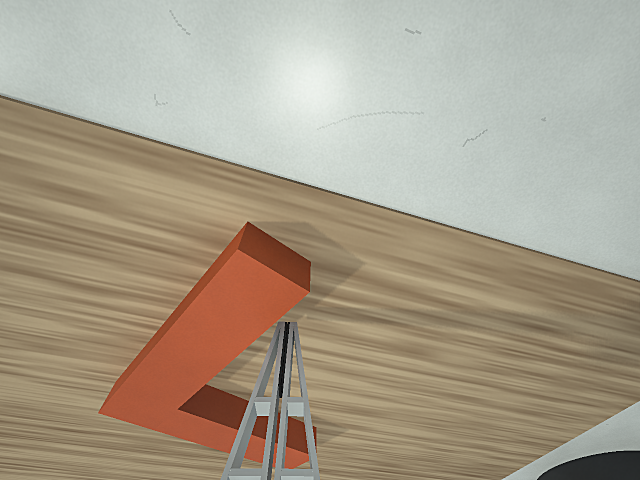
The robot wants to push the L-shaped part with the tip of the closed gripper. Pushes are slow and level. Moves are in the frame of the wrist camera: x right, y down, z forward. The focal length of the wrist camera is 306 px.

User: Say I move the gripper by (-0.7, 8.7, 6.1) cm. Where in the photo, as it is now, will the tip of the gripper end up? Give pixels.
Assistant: (286, 446)

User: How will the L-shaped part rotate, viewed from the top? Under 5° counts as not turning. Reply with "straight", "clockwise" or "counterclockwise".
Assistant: clockwise

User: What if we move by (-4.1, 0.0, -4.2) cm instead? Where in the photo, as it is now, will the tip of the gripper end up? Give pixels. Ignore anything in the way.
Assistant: (109, 375)

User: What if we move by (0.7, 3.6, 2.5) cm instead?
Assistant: (308, 389)
